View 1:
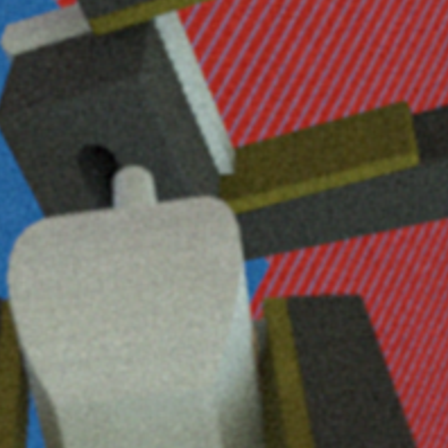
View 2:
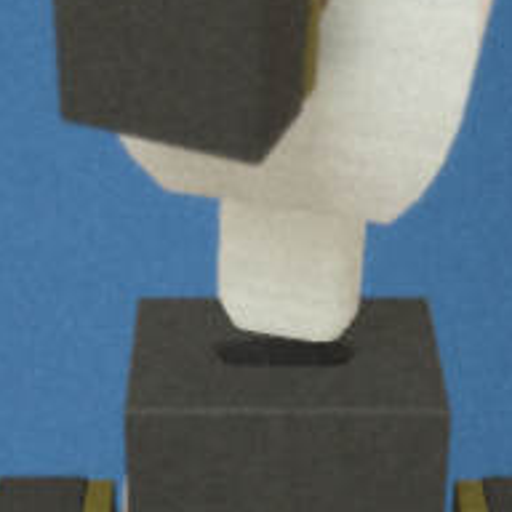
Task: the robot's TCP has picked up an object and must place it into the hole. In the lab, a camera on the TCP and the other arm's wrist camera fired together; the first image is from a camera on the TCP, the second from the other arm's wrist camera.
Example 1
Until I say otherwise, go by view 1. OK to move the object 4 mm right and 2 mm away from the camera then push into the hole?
No. That move goes the wrong way. Swing the object's back end 5 degrees left and 5 degrees away from the camera, pivoting on its tip. Twist it 13 degrees counterclockwise, as seen from its back end. Shift the object 4 mm left and 2 mm away from the camera. Then slide it straight in.
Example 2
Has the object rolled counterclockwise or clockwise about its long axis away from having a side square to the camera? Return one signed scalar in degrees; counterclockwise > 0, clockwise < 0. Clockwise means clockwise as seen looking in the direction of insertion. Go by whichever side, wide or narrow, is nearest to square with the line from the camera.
7
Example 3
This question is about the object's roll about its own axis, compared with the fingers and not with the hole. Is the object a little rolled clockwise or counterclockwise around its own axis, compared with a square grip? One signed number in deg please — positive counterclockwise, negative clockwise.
9
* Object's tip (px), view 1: [137, 198]
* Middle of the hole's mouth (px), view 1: [105, 183]
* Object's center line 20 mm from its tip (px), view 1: [140, 292]
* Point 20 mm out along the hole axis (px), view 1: [87, 283]
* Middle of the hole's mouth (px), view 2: [285, 349]
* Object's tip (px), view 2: [286, 322]
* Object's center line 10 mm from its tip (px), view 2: [292, 217]
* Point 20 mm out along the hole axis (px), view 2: [288, 129]
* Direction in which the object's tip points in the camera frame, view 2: [-0.03, 0.81, 0.59]
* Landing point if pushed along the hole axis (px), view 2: [285, 378]
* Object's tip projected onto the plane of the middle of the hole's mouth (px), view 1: [140, 174]
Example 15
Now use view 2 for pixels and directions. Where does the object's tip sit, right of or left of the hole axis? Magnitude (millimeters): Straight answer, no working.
0 mm
